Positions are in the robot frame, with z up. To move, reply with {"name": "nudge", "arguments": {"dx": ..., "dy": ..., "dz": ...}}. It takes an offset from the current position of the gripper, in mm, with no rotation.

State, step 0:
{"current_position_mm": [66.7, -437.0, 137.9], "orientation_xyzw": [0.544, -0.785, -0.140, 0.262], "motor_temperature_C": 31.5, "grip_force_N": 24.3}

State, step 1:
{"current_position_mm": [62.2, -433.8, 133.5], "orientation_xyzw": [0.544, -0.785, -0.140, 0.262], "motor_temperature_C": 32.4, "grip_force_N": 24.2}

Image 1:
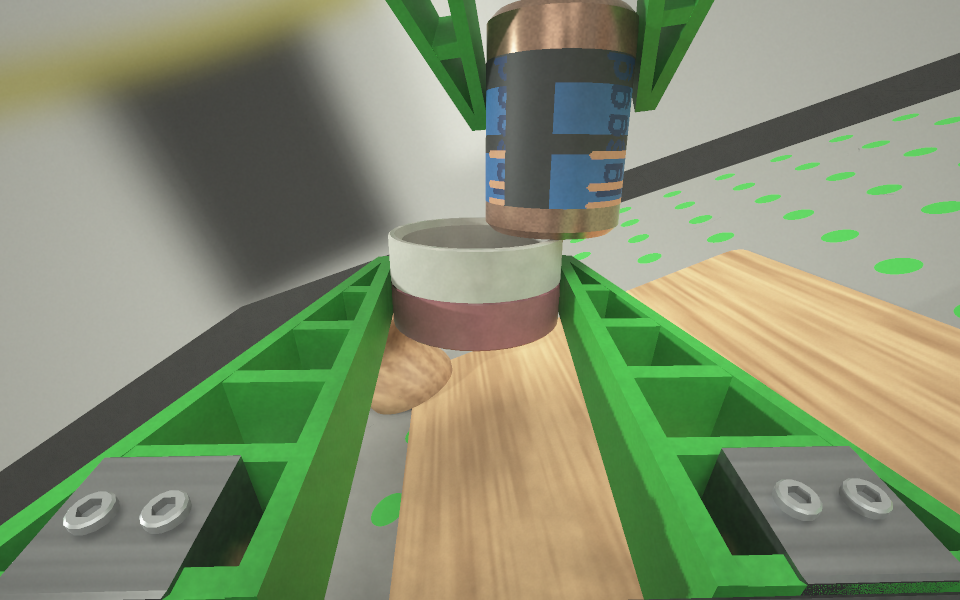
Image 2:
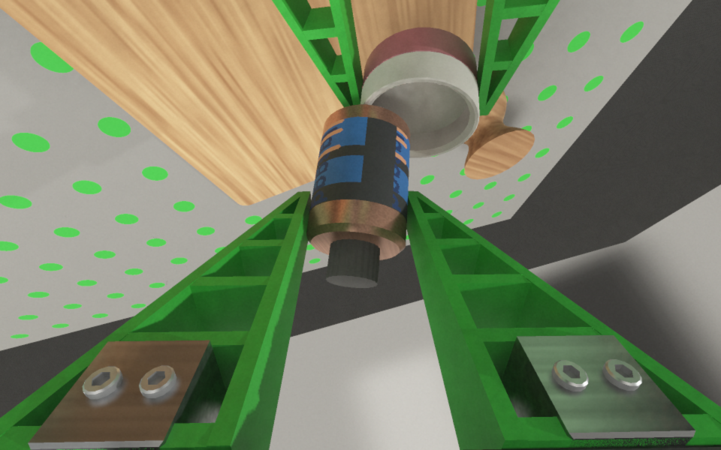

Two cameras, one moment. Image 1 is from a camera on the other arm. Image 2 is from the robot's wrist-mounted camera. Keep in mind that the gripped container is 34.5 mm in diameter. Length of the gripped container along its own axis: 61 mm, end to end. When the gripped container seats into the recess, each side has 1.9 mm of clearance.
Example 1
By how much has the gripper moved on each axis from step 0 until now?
[-4.5, 3.2, -4.4]

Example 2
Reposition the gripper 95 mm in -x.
{"name": "nudge", "arguments": {"dx": -95.0, "dy": 0.0, "dz": 0.0}}
